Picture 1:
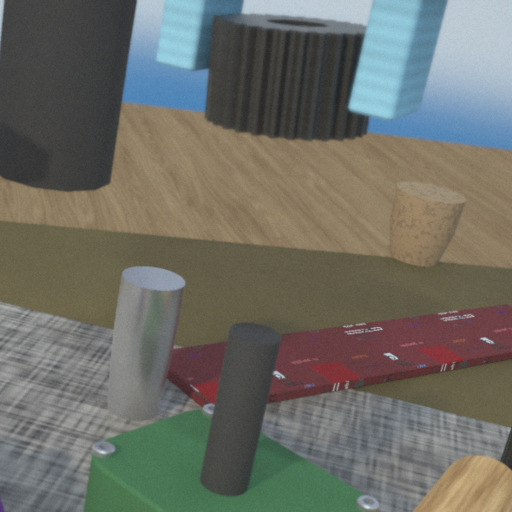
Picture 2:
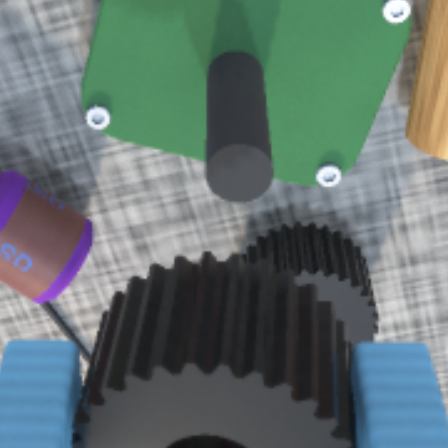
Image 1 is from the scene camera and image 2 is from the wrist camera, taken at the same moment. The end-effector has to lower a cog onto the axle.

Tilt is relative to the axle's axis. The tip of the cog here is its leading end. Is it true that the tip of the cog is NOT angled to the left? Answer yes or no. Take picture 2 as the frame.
yes
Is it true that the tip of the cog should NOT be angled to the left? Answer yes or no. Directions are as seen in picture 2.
no
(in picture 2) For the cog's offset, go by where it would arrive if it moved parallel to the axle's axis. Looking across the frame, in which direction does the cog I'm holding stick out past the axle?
To the left.
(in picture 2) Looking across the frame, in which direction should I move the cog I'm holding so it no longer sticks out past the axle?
To the right.
